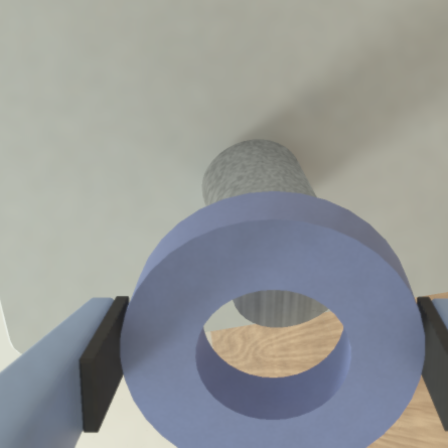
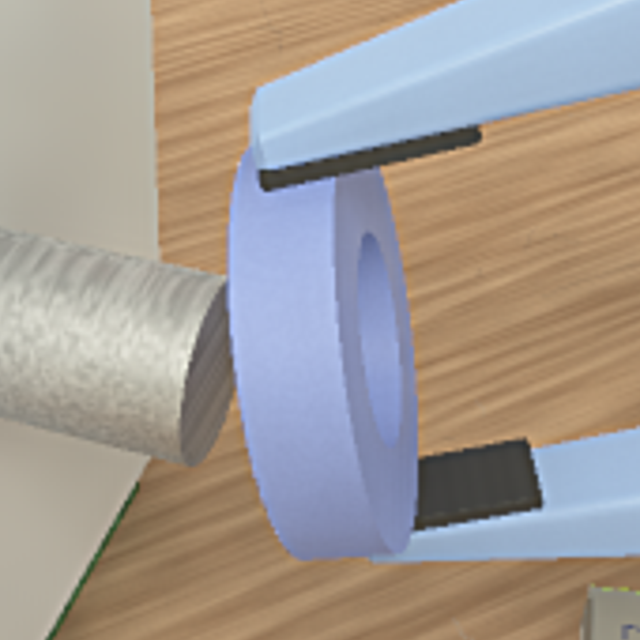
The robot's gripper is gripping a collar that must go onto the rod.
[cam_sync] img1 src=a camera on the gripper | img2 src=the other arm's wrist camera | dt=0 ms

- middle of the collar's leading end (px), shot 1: [273, 318]
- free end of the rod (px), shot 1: [292, 282]
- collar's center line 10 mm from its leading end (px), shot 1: [273, 349]
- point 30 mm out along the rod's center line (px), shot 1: [338, 397]
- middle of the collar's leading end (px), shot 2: [285, 350]
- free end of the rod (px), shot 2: [214, 373]
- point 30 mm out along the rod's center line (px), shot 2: [437, 426]
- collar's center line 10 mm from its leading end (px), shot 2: [363, 341]
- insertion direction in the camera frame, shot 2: [-0.93, -0.23, 0.30]
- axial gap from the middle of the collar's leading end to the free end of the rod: 9.6 mm
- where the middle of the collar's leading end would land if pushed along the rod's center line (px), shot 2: [214, 334]
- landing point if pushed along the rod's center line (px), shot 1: [262, 285]
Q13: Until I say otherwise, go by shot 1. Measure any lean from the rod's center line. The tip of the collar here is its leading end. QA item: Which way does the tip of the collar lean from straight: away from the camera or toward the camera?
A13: The tip leans 16° away from the camera.
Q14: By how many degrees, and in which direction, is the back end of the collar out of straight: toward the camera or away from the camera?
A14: 16°, toward the camera
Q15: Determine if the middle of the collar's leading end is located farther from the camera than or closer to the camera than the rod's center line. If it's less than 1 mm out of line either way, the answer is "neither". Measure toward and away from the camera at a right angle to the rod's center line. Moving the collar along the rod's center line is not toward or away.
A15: closer
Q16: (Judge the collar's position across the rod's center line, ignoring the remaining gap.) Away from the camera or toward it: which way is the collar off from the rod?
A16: toward
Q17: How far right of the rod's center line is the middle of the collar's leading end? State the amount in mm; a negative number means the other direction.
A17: -6.0
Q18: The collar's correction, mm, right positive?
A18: 6.0 mm
